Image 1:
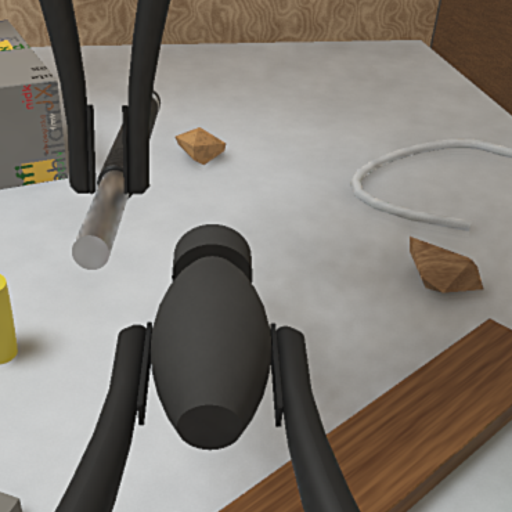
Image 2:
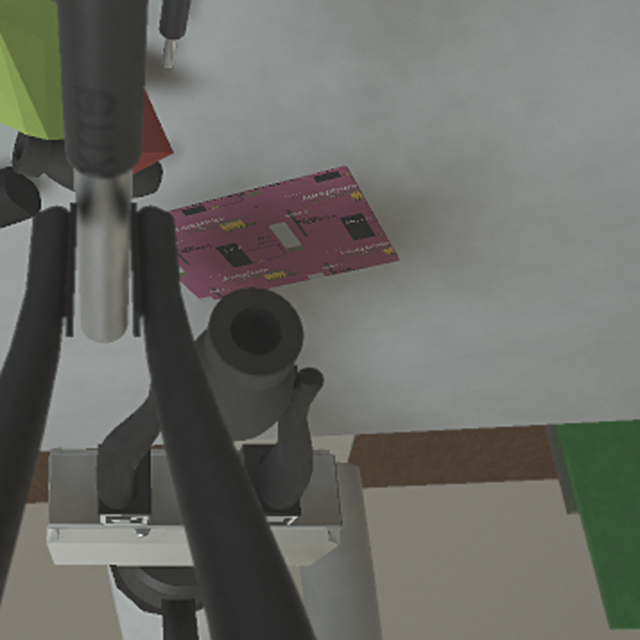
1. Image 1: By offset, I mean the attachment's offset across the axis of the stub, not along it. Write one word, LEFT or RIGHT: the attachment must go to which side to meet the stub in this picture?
LEFT
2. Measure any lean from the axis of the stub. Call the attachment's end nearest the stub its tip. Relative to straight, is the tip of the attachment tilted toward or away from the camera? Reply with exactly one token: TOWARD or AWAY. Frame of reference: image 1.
TOWARD
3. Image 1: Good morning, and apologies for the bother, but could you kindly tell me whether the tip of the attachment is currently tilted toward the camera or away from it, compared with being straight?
Toward
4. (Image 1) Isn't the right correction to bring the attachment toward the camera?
No
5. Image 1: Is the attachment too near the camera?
Yes
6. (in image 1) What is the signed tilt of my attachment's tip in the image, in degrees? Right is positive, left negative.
-2°
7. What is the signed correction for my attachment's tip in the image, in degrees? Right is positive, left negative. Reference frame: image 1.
2°
